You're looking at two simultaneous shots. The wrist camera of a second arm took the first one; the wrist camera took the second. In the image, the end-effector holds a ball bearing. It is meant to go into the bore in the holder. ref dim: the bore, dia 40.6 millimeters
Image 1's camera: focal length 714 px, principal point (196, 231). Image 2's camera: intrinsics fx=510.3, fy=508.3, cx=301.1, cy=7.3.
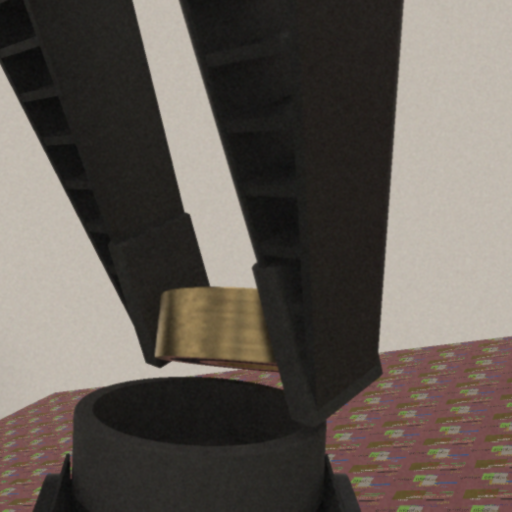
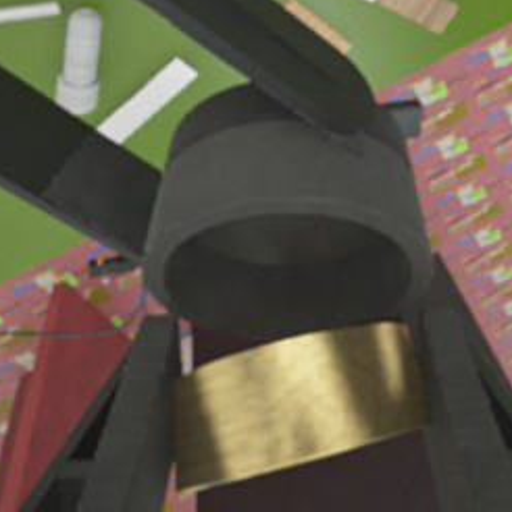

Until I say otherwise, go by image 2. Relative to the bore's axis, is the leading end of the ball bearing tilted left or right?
Left
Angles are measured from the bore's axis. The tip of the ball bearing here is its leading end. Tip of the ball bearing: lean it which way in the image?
Right
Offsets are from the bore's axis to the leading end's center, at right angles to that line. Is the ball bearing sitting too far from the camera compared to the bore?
Yes
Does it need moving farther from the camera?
No.
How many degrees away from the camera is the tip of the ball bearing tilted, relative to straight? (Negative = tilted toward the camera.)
-12°
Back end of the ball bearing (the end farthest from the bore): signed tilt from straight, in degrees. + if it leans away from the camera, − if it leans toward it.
12°
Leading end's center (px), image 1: (253, 366)
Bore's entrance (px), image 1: (200, 408)
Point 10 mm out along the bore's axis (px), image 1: (202, 356)
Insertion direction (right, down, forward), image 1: [-0.04, 1.00, 0.05]
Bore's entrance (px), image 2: (288, 282)
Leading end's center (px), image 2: (293, 358)
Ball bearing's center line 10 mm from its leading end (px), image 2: (305, 433)
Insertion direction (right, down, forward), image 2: [-0.02, -0.60, 0.80]
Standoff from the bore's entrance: 6.3 mm
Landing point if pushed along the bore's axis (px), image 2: (292, 318)
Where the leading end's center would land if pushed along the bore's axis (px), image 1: (252, 397)
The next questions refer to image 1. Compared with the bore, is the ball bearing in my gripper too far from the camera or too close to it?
It's too far from the camera.
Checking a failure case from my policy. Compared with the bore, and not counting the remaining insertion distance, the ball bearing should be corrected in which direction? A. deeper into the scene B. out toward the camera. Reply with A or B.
B
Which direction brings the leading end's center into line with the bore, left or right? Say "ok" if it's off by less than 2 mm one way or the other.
Left
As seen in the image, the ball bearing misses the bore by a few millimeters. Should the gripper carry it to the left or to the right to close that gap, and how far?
To the left, 10.1 mm
